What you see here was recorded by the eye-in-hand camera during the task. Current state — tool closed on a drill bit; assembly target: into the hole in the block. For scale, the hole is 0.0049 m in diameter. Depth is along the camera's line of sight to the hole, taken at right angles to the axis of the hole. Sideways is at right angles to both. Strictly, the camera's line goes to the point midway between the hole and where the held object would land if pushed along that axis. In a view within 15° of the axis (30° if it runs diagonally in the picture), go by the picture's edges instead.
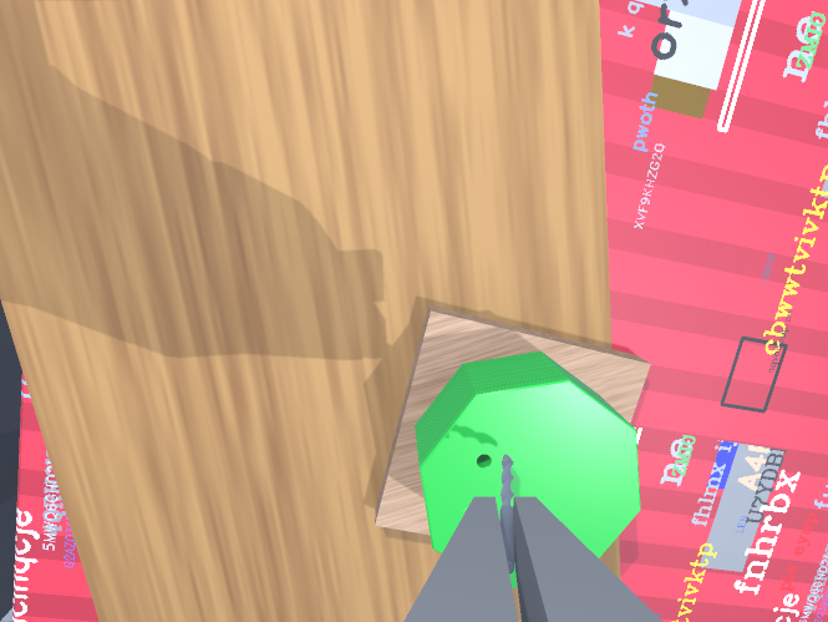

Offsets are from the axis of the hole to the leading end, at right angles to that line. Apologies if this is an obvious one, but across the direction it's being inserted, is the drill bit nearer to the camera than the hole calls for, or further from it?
nearer
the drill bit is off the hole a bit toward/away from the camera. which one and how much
toward, 2 mm
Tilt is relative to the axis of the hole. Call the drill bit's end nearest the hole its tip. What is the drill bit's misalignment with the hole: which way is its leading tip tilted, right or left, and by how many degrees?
Right, 11.9 degrees
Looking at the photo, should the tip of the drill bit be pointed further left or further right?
It should be pointed further left.
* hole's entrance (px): x=484, y=461
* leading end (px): x=508, y=458
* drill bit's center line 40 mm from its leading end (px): x=506, y=531
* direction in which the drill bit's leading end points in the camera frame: [0.10, -0.26, 0.96]
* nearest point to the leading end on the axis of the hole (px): x=488, y=472
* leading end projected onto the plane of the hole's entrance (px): x=503, y=448
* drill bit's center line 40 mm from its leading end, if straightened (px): x=539, y=528
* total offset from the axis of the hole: 8 mm
